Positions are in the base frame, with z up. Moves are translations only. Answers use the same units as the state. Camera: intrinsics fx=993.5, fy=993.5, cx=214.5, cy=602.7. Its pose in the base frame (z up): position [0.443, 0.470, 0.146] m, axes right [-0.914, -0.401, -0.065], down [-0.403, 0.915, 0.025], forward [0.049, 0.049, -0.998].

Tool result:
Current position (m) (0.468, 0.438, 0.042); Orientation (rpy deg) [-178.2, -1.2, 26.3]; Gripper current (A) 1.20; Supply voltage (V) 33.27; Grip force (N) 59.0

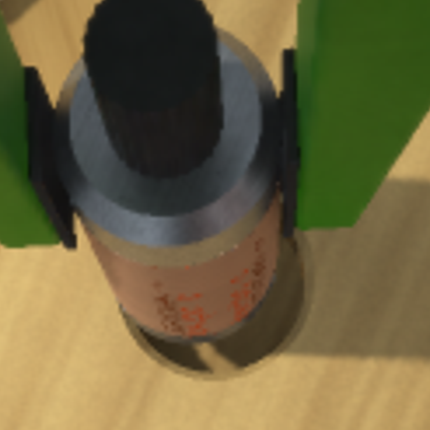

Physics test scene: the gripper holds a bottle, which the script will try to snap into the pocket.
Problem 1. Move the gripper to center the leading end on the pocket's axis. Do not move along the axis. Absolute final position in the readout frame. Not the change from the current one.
(0.465, 0.439, 0.042)

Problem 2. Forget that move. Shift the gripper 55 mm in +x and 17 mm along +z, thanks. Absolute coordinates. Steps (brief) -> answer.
Now at (0.468, 0.438, 0.042)
Move by (0.055, 0.000, 0.017)
x: 0.468 + 0.055 = 0.523
y: 0.438 + 0.000 = 0.438
z: 0.042 + 0.017 = 0.059
So: (0.523, 0.438, 0.059)
